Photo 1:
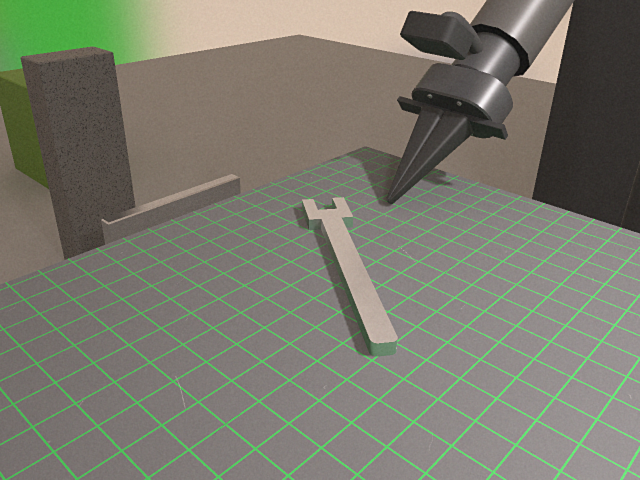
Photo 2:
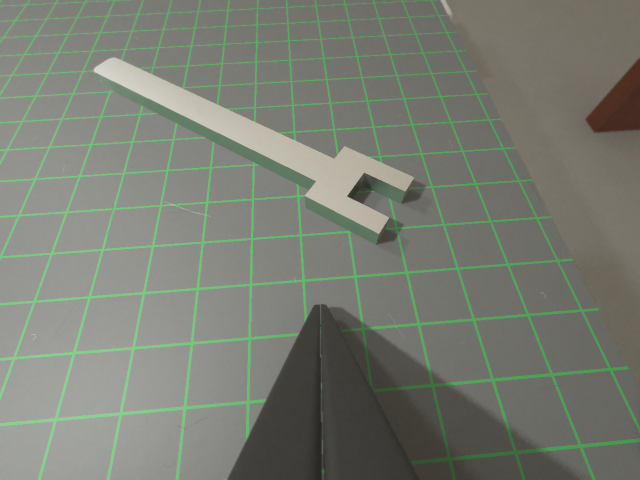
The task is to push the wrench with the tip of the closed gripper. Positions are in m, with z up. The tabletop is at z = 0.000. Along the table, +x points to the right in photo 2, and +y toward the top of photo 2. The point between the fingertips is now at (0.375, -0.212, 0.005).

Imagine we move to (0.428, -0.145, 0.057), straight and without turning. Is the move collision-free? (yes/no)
yes

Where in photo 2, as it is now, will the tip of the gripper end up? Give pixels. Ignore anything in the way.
(457, 99)

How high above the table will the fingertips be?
0.057 m

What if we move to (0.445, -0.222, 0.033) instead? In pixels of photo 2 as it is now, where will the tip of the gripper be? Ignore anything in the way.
(529, 313)

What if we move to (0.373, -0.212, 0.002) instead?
(315, 312)
